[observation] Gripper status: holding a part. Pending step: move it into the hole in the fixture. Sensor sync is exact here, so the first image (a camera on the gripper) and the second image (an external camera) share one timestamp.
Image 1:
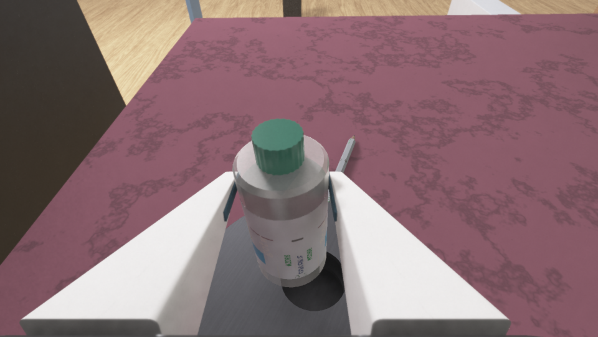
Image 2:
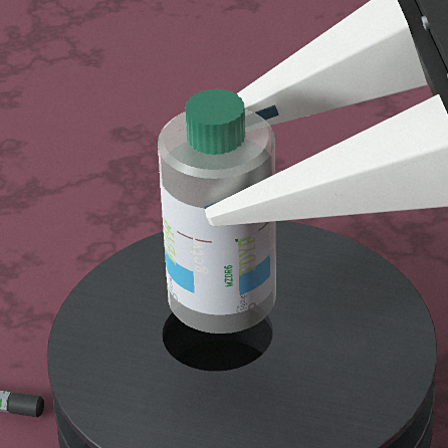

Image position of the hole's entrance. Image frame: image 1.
(313, 277)
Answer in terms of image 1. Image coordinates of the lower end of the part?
(292, 255)
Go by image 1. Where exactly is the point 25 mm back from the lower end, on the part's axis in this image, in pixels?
(288, 230)
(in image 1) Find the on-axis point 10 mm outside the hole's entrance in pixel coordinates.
(313, 269)
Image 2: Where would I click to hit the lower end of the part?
(221, 299)
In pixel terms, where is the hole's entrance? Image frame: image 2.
(217, 332)
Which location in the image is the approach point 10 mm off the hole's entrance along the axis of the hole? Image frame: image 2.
(216, 312)
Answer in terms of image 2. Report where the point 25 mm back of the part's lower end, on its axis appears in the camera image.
(220, 247)
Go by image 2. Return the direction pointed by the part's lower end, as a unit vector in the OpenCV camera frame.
[0.08, 0.74, 0.67]
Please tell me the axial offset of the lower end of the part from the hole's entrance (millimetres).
28
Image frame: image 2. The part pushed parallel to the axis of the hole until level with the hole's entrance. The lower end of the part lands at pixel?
(225, 355)
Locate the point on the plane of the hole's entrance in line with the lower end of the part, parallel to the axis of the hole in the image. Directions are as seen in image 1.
(293, 279)
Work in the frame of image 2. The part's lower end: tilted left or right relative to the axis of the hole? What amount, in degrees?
1 degree left
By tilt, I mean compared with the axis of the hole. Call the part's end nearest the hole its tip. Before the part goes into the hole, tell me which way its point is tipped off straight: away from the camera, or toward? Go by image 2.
Away
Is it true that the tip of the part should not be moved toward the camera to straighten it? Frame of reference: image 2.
No
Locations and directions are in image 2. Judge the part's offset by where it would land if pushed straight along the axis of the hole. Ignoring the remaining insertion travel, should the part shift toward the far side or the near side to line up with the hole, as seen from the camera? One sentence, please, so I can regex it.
It should shift toward the far side.
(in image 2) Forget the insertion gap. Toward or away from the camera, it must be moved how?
Away from the camera
